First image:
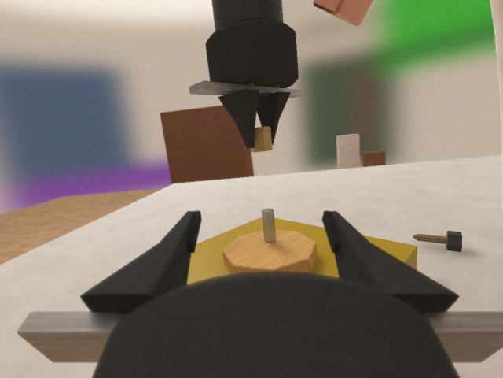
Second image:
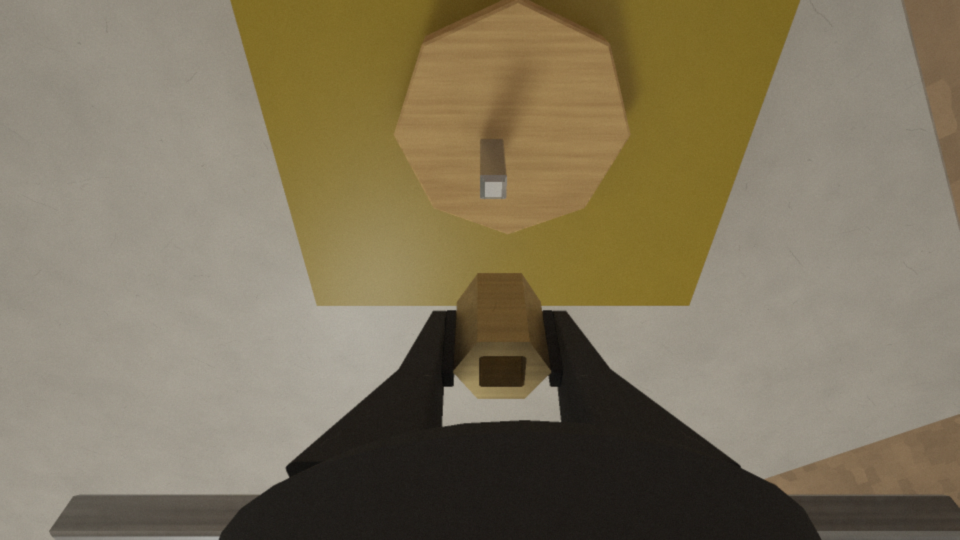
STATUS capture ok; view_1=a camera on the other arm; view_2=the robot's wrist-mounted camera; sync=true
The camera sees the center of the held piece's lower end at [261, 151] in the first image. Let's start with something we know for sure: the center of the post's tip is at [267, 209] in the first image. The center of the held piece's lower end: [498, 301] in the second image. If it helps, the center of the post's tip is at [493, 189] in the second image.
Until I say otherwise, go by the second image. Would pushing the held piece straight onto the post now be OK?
Yes. It's lined up and straight, so guide it straight on.

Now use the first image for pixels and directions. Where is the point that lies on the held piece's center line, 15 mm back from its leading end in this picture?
[260, 135]

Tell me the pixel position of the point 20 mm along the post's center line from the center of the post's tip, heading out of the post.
[265, 190]

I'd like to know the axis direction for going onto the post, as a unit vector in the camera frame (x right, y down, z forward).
[0.10, 0.98, 0.19]

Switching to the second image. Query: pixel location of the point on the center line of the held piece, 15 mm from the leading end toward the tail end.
[500, 345]

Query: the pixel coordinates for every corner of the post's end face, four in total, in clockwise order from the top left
[482, 179], [504, 179], [504, 199], [482, 199]

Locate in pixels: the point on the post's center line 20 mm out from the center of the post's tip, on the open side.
[494, 219]

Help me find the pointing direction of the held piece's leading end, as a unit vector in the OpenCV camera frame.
[0.00, -0.61, 0.79]

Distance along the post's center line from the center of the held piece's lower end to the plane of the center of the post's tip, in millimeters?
59.3 mm

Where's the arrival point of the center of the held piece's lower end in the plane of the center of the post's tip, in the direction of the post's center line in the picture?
[493, 189]

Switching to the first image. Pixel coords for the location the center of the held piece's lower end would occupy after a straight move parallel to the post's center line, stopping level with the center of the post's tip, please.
[267, 209]
